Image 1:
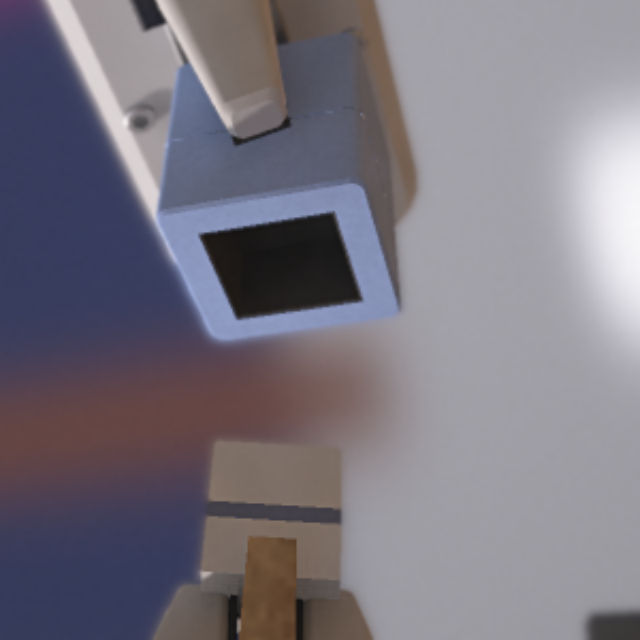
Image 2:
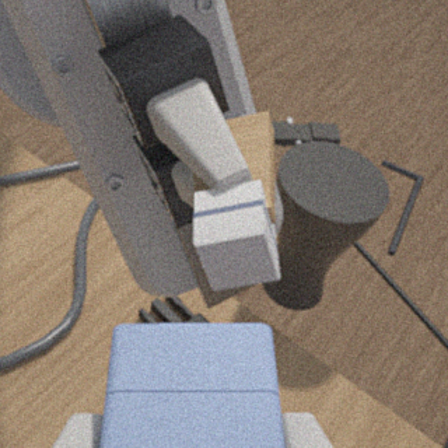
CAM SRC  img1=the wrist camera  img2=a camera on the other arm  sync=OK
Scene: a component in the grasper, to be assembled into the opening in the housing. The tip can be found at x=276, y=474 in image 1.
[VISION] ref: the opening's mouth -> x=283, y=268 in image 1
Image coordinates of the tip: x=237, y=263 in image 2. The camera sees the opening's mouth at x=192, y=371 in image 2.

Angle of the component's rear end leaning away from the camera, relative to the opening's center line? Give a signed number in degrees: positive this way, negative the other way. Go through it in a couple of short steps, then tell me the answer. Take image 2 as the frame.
Tip at x=237, y=263
30 mm back along its center line: x=232, y=149
If it were straight, that would be at x=229, y=153
The difference has a component of 4.0 px nearer to the camera
At about 4.02 px/mm, that's 4.0 / 4.02 = 1.0 mm
Its rear end leans asin(1.0 / 30) = 2° that way, so its tip points further from the camera
Answer: -2
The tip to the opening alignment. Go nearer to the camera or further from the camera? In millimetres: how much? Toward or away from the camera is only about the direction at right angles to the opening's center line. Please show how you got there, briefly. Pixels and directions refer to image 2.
Image 2: tip at x=237, y=263, opening at x=192, y=371
Image 1: tip at x=276, y=474, opening at x=283, y=268
Let g be the gap along the axis, d the offset away from image 2's camera, and s the offset to the right in image 2
s ≈ 7.6 mm
In image 2 it looks 16.7 mm out along the axis: 0.81 g - 0.59 d + 0.03 s = 16.7
In image 1 it looks -0.2 mm across the axis (right is positive): 0.97 d + 0.22 s = -0.2
Solving: g = 18.9 mm, d = -1.9 mm
Answer: further, 1.9 mm
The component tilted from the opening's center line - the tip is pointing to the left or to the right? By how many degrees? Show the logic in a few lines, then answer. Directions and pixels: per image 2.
Tip at x=237, y=263
30 mm back along its center line: x=232, y=149
If it were straight, that would be at x=229, y=153
The difference has a component of 2.7 px to the right
At about 5.04 px/mm, that's 2.7 / 5.04 = 0.5 mm
Its rear end leans asin(0.5 / 30) = 1° that way, so its tip points to the left
Answer: left, 1°
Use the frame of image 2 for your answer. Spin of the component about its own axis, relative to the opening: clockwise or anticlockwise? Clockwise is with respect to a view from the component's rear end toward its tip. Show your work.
Across its tip, its midline runs from x=204, y=269 to x=271, y=257
Matched to the opening, that would run from x=203, y=263 to x=272, y=263
So it's rolled about 16° clockwise
Answer: clockwise
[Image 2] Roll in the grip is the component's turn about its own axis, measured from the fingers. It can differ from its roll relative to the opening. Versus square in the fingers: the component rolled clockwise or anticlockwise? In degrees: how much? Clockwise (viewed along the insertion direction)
0°
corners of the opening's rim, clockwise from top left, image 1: x=201, y=235, x=332, y=214, x=360, y=300, x=238, y=318
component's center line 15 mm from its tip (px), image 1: x=267, y=635
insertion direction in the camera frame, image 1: [0.03, -0.67, 0.74]
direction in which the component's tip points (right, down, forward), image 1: [0.06, -0.68, 0.73]
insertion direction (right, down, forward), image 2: [0.01, 0.56, -0.83]
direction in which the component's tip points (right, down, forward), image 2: [-0.01, 0.59, -0.81]
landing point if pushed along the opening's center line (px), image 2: x=244, y=361
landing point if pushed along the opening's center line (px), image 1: x=280, y=316
